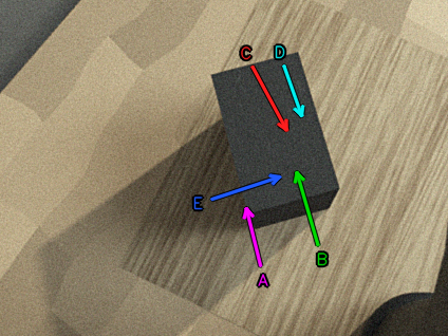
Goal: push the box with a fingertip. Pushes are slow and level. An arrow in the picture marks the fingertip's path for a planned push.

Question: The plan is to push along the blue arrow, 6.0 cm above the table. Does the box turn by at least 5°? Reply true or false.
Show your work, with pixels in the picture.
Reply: The push goes from (211, 199) to (279, 176).
In the picture, it goes mostly right.
The center of mass is at (275, 147). Projected to the push's height, it's at (274, 140).
The push's line passes below the center of mass.
Pushing right, below the center of mass, turns it counterclockwise.
Answer: true
